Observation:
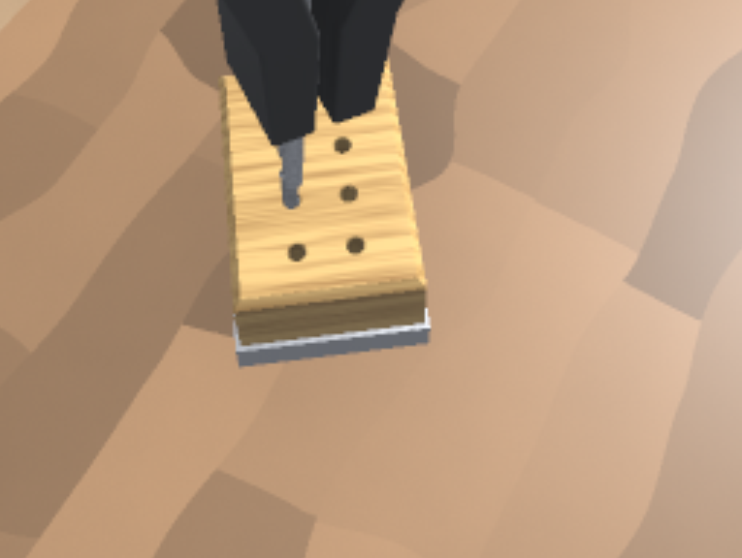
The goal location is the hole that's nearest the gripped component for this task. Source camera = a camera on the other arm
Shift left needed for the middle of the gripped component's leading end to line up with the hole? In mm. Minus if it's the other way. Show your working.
Leading end at [292, 182], hole at [296, 252]
Gap along the axis ≈ 31.5 mm
Pushed straight in, it lands at [301, 260]
Its miss has a component of 4.1 px right
Scale that way ≈ 4.91 px/mm
Offset = 4.1 / 4.91 = 0.8 mm
So: 0.8

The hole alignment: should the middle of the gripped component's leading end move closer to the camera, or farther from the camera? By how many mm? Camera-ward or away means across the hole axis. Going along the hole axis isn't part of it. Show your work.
Leading end at [292, 182], hole at [296, 252]
Gap along the axis ≈ 31.5 mm
Pushed straight in, it lands at [301, 260]
Its miss has a component of 8.5 px closer to the camera
Scale that way ≈ 4.44 px/mm
Offset = 8.5 / 4.44 = 1.9 mm
So: 1.9 mm farther

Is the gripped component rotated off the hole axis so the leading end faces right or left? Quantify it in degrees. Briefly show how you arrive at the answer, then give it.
Leading end at [292, 182]
10 mm back along its center line: [294, 152]
If it were straight, that would be at [289, 154]
The difference has a component of 4.5 px right
At about 5.66 px/mm, that's 4.5 / 5.66 = 0.8 mm
Its rear end leans asin(0.8 / 10) = 5° that way, so its leading end points left
So: 5 degrees left

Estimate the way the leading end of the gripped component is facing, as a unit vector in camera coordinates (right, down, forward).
[-0.08, 0.64, 0.76]

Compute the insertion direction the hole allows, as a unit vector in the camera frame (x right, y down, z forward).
[0.00, 0.61, 0.79]

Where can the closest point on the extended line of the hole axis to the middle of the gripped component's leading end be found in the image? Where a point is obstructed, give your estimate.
[287, 174]
